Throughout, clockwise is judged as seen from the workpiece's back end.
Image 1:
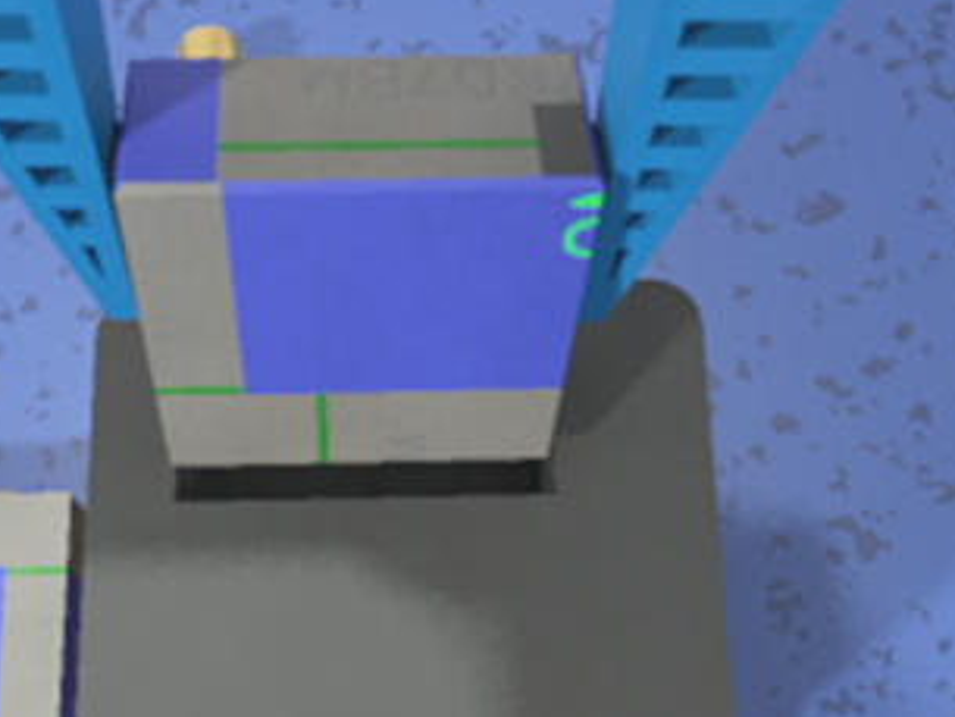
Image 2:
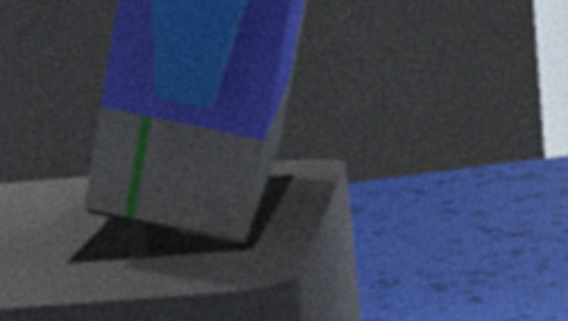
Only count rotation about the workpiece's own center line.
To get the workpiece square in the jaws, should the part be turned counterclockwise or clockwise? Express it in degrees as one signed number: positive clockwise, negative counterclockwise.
+2
